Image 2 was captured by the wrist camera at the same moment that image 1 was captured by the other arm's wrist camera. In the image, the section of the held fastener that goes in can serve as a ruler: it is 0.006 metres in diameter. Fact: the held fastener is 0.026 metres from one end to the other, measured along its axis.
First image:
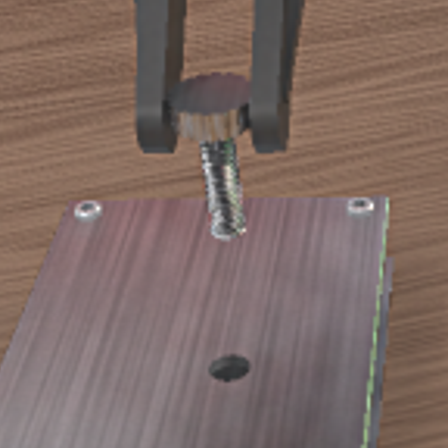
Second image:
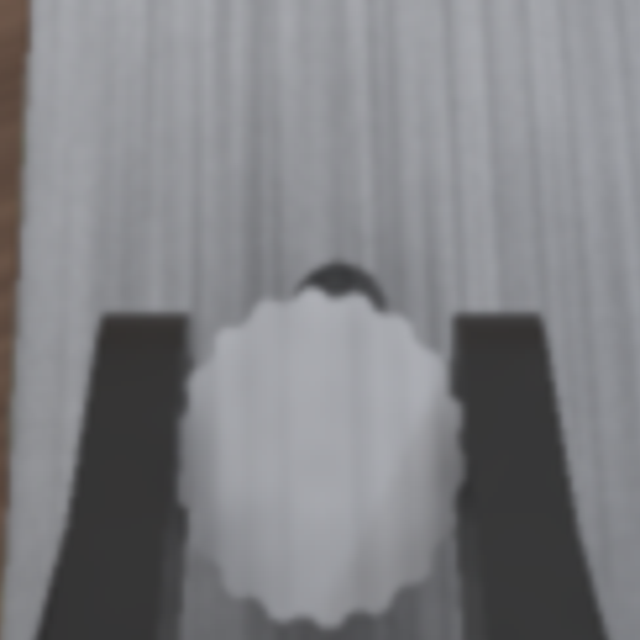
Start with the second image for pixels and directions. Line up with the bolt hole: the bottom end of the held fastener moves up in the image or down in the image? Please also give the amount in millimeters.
Up, 6.5 mm
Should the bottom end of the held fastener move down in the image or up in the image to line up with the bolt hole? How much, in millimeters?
Up, 6.5 mm
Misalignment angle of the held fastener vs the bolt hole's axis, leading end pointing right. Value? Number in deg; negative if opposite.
0.0
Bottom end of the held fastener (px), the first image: (228, 230)
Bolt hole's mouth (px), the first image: (229, 368)
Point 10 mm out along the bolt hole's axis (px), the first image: (223, 320)
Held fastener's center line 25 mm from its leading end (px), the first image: (211, 97)
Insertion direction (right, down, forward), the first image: [0.07, 0.84, 0.53]
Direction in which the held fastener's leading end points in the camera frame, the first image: [0.07, 0.84, 0.53]
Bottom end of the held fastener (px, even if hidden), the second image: (322, 428)
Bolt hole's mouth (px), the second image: (339, 315)
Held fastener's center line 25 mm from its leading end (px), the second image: (320, 450)
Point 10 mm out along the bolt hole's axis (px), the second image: (339, 313)
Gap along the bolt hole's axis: 23.9 mm
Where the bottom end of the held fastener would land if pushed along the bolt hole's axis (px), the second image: (324, 414)
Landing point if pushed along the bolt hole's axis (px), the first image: (242, 344)
